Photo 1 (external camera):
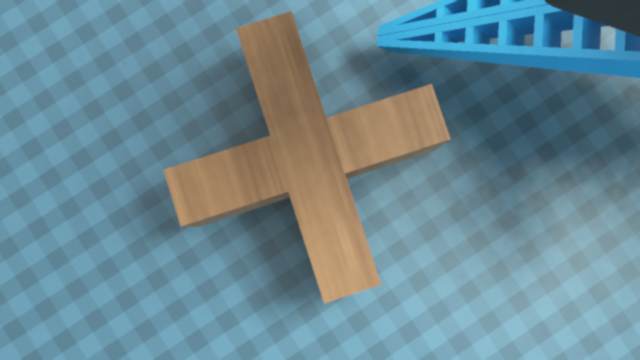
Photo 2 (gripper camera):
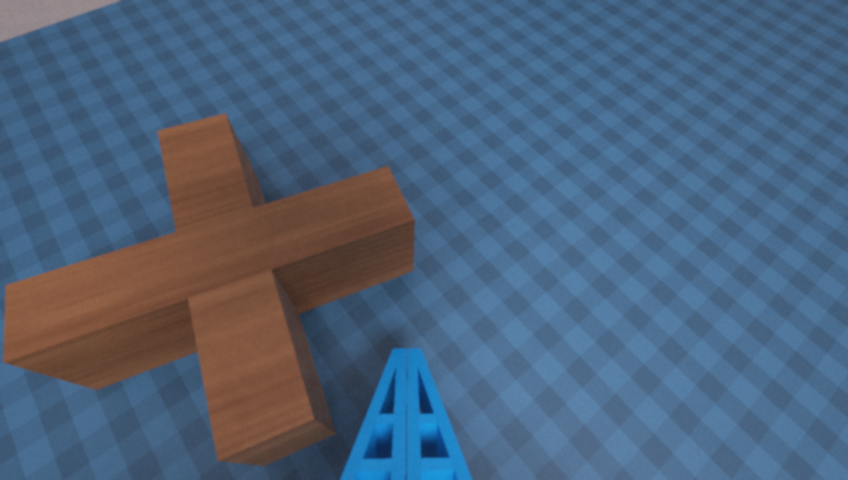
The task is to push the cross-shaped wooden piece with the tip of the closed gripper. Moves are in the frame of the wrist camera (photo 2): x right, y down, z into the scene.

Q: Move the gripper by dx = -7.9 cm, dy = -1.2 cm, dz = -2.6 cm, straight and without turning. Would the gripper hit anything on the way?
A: Yes.
